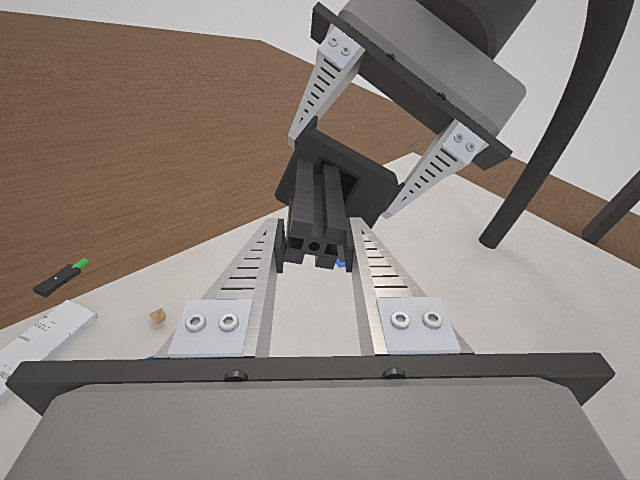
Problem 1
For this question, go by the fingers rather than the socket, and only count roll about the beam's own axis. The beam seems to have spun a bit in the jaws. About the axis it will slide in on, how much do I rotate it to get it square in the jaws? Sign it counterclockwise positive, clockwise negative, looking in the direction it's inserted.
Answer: 13.6°
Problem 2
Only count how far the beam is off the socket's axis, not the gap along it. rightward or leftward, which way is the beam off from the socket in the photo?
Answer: leftward
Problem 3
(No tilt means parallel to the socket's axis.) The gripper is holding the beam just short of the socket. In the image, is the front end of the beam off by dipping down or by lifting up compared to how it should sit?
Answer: up
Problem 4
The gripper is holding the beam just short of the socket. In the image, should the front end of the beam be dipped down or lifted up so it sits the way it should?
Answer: down
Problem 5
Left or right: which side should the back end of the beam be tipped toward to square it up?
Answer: Left
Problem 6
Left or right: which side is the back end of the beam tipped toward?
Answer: Right
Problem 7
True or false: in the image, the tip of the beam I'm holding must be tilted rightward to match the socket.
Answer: True
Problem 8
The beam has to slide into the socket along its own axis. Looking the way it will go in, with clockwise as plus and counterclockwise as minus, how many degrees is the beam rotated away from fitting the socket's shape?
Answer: -12.0°
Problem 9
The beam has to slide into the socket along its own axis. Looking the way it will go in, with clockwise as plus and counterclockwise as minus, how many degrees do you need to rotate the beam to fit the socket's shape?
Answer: +12.0°
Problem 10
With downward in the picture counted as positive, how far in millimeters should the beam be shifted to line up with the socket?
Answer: +3.8 mm
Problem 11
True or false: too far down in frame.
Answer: False
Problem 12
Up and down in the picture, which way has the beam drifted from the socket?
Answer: Up
